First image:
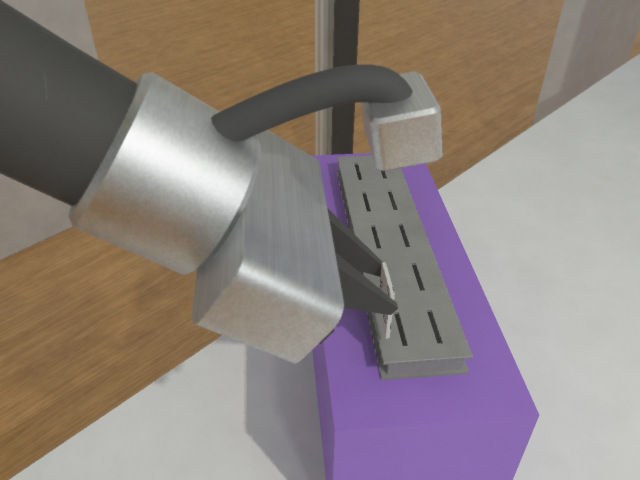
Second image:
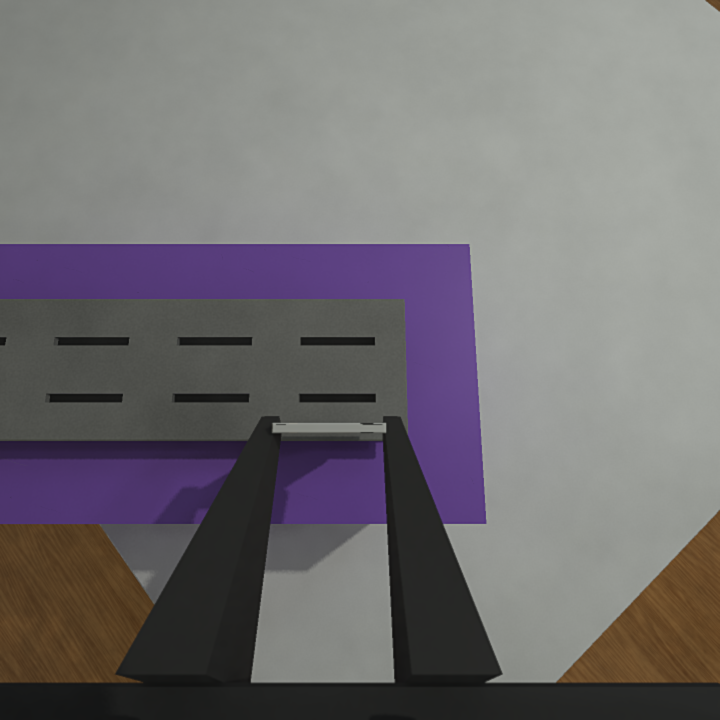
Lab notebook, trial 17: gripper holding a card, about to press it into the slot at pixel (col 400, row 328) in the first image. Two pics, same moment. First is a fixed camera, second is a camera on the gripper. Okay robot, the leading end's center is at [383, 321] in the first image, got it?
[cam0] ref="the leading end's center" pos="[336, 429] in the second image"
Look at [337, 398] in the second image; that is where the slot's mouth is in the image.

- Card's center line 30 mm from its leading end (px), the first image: [387, 280]
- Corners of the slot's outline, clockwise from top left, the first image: [393, 312], [398, 311], [408, 345], [402, 346]
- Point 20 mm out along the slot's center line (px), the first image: [404, 302]
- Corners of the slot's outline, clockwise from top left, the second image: [298, 393], [375, 393], [375, 402], [298, 402]
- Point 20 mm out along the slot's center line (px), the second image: [333, 390]
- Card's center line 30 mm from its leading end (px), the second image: [329, 428]
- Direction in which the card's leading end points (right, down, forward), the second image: [0.00, 0.17, 0.99]
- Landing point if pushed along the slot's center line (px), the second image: [337, 429]
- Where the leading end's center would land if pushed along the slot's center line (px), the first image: [382, 329]
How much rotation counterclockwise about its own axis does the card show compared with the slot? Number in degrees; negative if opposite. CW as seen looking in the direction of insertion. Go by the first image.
0
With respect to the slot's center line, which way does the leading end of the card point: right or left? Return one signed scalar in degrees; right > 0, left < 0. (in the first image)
0
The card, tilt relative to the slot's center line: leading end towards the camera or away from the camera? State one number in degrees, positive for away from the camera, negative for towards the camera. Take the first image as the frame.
0
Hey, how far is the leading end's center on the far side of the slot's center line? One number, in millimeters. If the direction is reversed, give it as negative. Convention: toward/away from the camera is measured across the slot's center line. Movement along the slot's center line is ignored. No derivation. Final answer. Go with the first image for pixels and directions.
-2.9
